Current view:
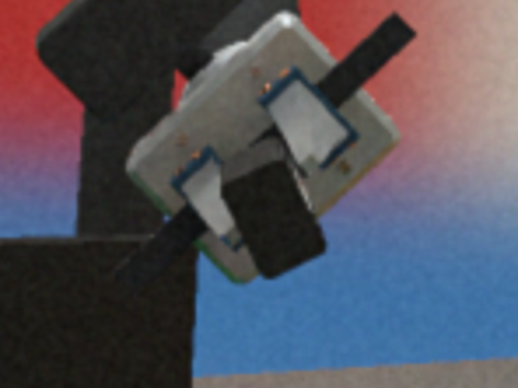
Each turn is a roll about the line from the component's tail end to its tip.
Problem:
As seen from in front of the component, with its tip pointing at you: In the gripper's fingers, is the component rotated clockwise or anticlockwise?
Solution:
Clockwise
